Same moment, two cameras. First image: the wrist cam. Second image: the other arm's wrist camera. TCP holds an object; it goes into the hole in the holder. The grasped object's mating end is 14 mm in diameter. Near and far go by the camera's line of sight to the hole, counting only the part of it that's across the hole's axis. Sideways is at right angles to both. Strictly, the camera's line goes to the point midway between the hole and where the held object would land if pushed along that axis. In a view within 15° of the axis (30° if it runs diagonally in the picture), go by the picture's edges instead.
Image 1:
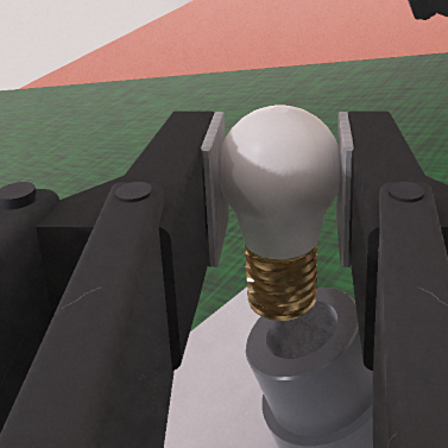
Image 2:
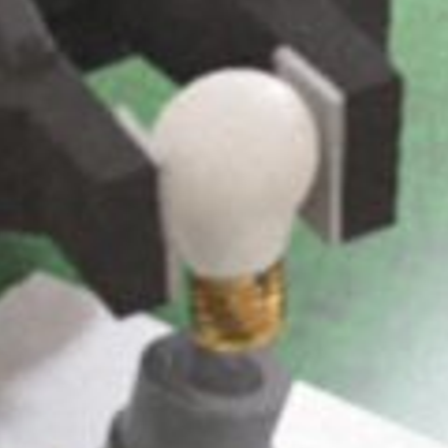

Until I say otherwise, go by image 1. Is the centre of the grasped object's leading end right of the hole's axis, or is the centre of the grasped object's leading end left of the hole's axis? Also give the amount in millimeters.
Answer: left, 1.1 mm
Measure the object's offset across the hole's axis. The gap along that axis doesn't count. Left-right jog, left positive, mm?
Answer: -1.1 mm
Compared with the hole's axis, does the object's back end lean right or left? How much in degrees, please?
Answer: right, 19°
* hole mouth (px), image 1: (301, 328)
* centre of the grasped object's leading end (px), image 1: (282, 298)
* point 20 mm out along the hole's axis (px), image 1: (266, 248)
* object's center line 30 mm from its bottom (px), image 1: (280, 160)
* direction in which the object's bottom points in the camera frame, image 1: [0.00, 0.94, 0.33]
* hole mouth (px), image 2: (216, 369)
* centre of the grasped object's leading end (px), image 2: (237, 324)
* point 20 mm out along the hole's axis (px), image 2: (253, 255)
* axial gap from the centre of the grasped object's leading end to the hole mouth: 8.1 mm
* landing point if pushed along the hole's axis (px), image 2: (223, 368)
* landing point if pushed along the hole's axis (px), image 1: (296, 330)
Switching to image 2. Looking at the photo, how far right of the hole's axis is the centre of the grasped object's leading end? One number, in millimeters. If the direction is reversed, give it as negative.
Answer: 0.9
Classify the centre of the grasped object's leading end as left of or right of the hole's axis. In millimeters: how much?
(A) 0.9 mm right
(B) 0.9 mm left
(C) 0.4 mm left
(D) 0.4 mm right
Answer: A
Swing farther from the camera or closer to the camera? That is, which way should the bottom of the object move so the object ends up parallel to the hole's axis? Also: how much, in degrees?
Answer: closer, 11°
